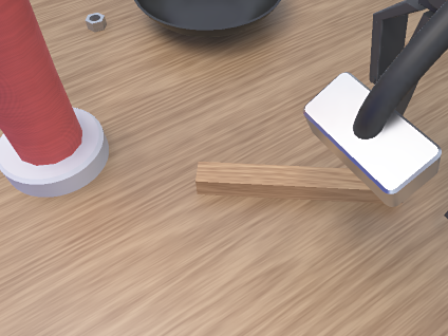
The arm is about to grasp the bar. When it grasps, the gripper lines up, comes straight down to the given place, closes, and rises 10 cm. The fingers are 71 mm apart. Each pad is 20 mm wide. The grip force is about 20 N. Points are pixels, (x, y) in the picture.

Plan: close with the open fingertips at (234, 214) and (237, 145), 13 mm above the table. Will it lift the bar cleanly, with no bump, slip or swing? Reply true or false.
true
